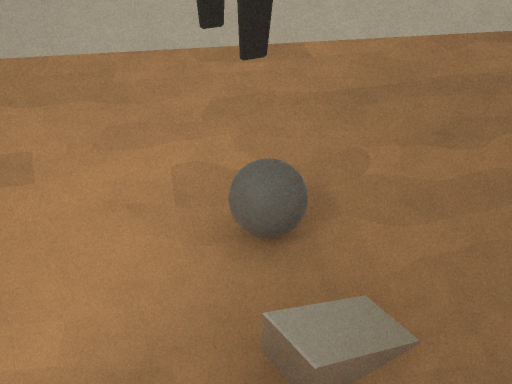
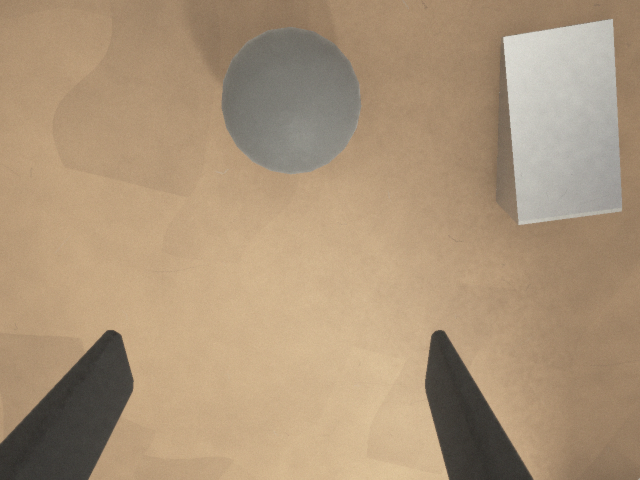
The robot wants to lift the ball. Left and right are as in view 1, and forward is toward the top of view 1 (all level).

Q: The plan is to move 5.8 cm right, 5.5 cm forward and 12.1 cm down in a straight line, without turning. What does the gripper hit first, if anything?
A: Nothing
